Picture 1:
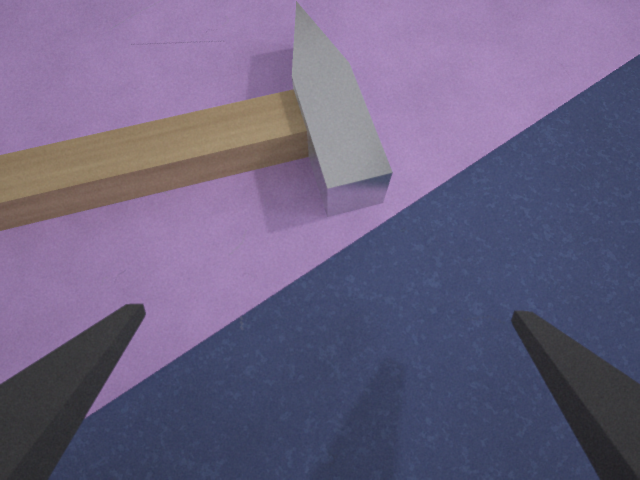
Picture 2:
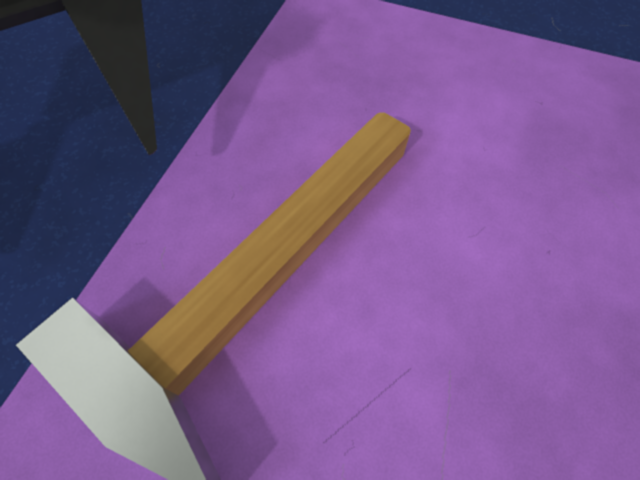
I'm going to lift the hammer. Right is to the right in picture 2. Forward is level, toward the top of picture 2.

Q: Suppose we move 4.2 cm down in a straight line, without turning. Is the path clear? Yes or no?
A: No
